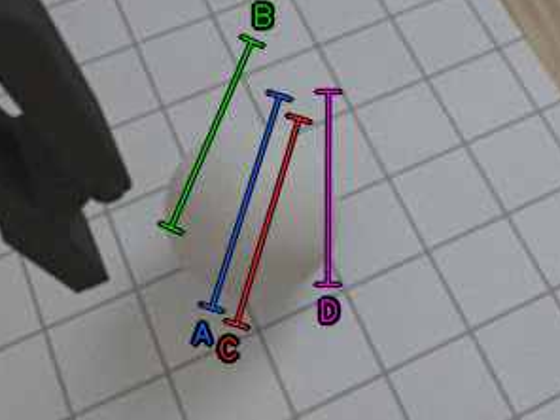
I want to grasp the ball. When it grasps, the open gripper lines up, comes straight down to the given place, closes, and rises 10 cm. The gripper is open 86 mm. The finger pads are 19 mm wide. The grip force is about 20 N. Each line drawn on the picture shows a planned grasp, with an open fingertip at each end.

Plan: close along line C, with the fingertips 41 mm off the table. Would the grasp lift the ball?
Yes
